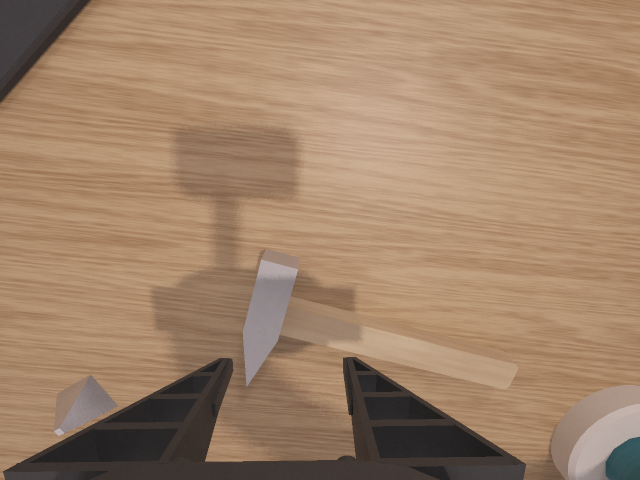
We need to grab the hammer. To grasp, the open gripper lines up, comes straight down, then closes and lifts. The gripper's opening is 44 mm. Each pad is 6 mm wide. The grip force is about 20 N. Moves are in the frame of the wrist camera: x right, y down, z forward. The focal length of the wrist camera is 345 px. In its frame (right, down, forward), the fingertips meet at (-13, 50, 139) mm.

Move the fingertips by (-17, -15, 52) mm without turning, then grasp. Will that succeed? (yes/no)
no

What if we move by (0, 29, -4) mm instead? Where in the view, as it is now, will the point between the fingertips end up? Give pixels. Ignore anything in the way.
(287, 442)

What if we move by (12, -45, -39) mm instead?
(318, 256)
